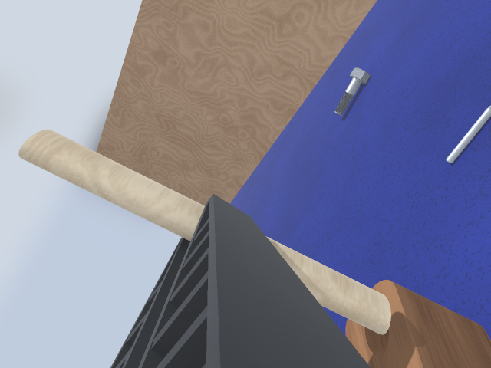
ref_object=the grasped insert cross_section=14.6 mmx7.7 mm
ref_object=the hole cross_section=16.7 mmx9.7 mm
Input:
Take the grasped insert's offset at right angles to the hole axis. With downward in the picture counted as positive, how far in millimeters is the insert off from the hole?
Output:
-4.4 mm
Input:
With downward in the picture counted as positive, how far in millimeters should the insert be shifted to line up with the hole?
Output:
+4.4 mm
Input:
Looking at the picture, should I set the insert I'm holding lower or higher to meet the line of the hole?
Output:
lower
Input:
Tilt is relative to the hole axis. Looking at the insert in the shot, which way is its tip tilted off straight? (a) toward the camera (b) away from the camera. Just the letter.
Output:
a
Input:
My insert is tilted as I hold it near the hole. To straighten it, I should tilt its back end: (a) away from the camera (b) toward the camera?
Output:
b
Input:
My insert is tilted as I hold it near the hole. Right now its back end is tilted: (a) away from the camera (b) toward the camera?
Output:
a
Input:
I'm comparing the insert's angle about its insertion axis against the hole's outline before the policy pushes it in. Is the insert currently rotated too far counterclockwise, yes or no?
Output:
Yes.
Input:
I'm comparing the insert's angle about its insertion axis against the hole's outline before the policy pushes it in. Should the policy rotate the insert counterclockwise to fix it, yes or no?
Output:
No.
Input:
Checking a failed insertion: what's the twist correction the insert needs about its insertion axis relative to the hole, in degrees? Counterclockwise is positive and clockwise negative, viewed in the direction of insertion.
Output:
-8°
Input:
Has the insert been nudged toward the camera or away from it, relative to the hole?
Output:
Toward it
